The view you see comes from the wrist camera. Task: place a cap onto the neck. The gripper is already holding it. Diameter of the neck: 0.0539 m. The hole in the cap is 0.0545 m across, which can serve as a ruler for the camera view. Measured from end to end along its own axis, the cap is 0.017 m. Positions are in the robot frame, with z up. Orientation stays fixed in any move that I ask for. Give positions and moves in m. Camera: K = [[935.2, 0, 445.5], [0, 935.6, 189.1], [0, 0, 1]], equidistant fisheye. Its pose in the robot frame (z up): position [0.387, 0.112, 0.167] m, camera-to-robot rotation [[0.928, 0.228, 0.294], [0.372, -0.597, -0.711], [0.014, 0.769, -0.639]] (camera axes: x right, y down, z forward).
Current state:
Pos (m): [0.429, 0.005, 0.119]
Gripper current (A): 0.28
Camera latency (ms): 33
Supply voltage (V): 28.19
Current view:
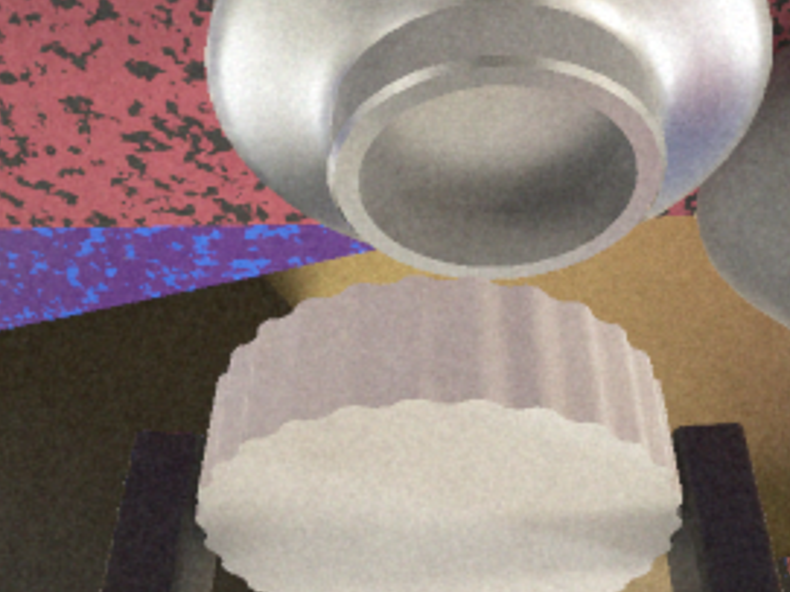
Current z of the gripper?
0.119 m

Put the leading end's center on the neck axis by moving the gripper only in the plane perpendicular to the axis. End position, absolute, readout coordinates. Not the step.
[0.437, 0.010, 0.119]
